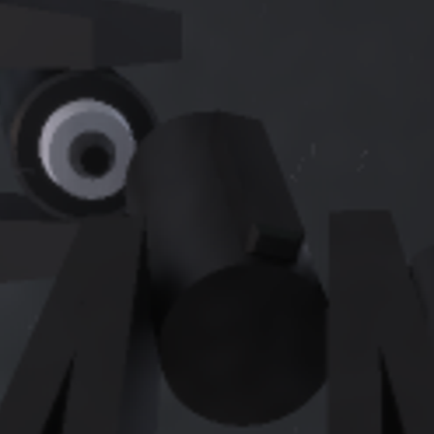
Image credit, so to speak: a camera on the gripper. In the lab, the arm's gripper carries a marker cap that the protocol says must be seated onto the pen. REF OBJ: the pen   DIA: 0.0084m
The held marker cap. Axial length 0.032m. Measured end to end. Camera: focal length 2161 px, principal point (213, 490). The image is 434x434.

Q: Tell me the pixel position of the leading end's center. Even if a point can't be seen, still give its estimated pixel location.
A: (200, 184)
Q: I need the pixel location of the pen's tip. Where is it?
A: (95, 160)
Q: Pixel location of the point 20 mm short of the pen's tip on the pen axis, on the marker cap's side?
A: (111, 185)
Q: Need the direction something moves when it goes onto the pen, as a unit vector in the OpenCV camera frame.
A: [-0.11, -0.24, 0.96]
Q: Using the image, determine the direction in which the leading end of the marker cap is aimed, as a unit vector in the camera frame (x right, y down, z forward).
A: [-0.11, -0.49, 0.87]
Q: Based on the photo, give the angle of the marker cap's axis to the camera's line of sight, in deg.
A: 22 degrees
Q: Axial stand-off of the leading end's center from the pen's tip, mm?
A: Can't tell exactly from nearly end-on: about 0 to 14 mm. A look from the side would settle it.
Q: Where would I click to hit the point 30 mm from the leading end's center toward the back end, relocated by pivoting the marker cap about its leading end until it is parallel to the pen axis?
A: (246, 228)
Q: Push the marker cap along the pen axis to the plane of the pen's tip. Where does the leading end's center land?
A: (197, 181)
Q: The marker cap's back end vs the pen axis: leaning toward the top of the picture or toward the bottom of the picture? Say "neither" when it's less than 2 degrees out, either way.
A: down
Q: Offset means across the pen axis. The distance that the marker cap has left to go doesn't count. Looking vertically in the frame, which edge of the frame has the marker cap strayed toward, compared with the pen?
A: The bottom edge
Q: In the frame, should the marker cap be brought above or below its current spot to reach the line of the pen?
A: Above
